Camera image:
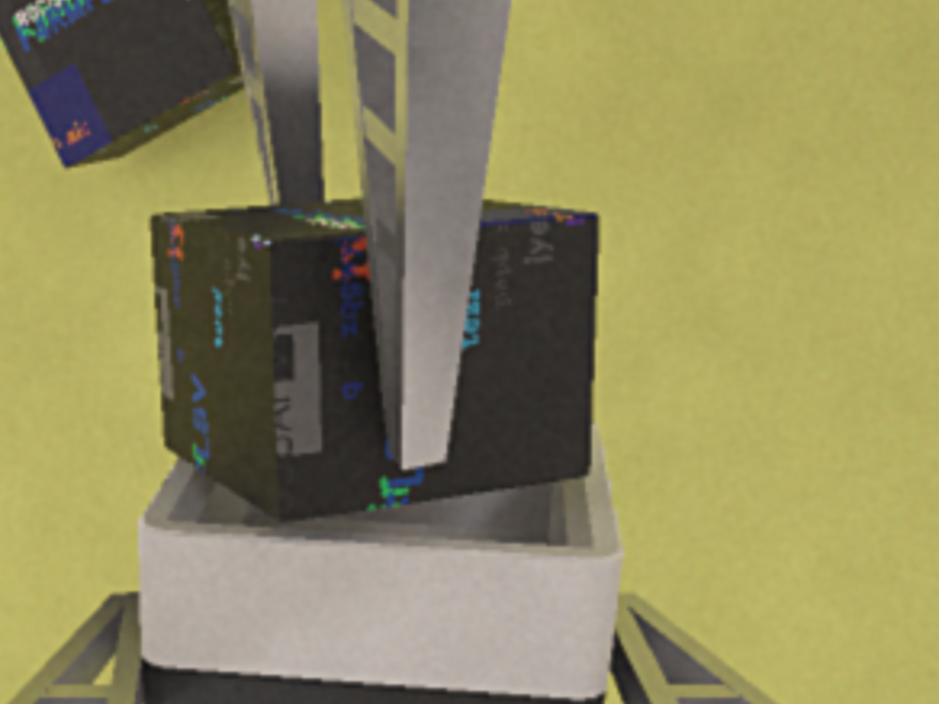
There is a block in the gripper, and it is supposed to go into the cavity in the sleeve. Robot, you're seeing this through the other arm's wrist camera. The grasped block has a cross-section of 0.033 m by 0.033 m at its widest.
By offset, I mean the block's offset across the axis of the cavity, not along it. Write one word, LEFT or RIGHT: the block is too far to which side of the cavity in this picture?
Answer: LEFT
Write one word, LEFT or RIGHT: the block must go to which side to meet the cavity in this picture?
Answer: RIGHT
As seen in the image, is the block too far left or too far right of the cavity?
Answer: Too far left
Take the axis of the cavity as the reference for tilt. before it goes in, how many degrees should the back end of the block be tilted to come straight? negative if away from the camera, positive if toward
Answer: +4°
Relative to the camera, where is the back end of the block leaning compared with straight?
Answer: Away from the camera
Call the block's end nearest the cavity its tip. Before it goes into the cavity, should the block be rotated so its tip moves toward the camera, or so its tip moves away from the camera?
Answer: It should be rotated so its tip moves away from the camera.
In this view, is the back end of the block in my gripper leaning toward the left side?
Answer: Yes
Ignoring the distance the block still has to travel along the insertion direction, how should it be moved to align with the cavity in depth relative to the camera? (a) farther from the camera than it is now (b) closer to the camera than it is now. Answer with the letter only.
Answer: a
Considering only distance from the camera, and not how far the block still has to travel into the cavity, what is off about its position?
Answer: It is too close to the camera
